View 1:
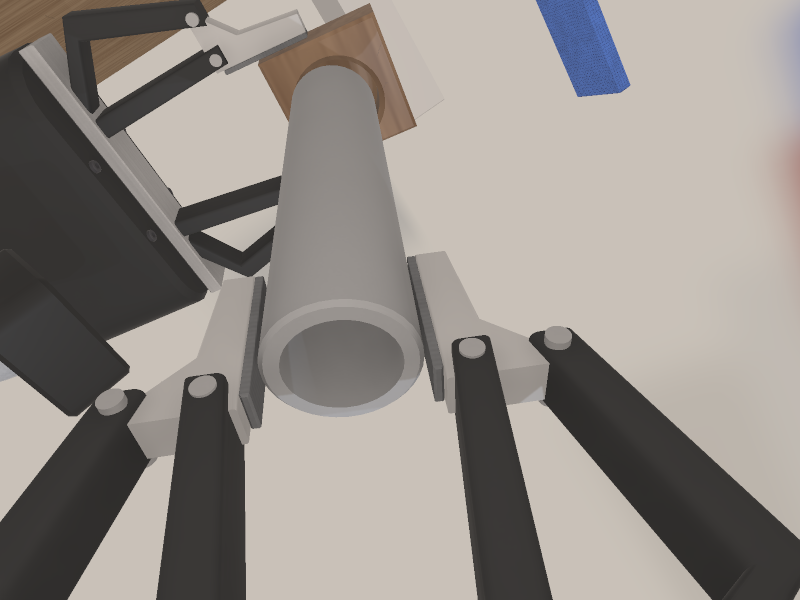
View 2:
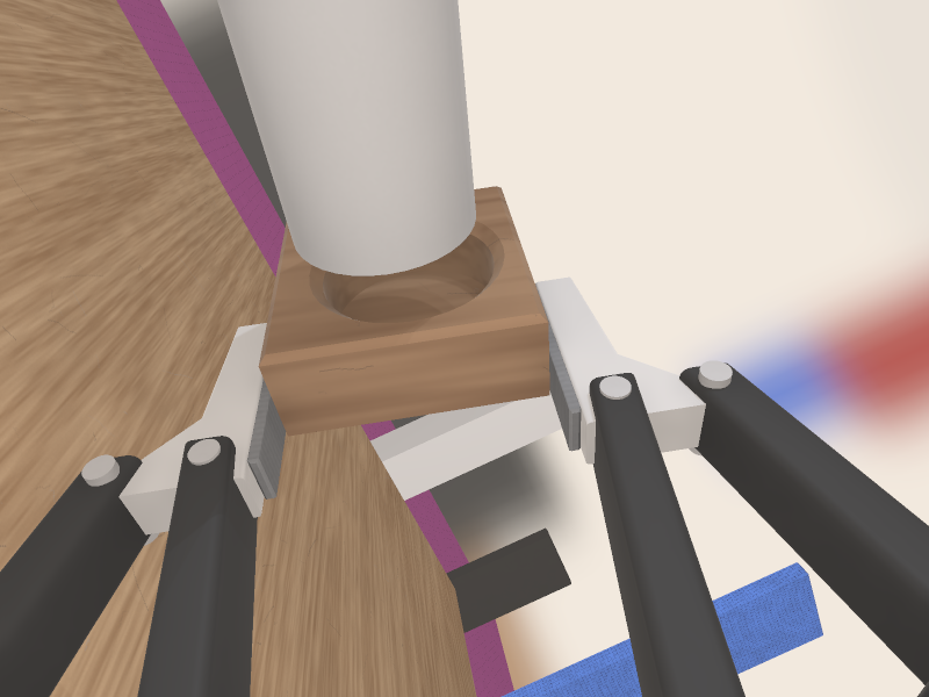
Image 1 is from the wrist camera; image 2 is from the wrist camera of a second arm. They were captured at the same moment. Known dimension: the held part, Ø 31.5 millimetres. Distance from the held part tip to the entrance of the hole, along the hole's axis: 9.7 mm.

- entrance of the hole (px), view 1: [339, 103]
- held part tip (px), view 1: [333, 108]
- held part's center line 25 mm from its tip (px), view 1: [334, 134]
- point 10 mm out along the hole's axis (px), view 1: [340, 112]
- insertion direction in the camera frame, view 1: [-0.13, -0.61, 0.78]
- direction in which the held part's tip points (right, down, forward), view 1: [-0.11, -0.62, 0.77]
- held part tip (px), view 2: [384, 221]
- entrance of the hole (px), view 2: [406, 261]
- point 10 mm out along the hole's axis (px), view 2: [397, 212]
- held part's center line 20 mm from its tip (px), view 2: [362, 105]
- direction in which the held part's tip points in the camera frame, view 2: [0.08, 0.74, 0.67]
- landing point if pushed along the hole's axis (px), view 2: [394, 268]
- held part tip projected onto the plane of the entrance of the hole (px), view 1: [333, 99]
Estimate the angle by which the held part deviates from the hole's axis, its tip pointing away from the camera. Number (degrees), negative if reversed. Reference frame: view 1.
-1.0
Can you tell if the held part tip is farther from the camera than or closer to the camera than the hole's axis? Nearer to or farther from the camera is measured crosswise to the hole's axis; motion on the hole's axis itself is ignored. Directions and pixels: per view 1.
closer
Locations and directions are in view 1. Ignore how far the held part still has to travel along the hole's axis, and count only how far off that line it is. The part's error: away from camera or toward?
Toward the camera.
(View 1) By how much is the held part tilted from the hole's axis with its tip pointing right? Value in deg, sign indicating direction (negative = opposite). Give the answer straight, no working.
1.0
